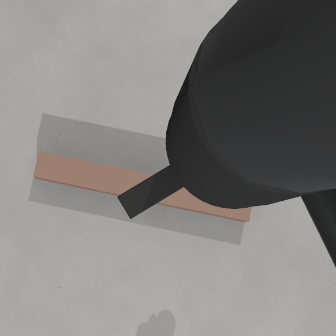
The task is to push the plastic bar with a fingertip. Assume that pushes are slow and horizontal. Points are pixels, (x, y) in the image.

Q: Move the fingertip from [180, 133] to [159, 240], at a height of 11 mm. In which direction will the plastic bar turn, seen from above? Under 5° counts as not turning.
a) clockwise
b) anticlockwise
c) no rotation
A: a
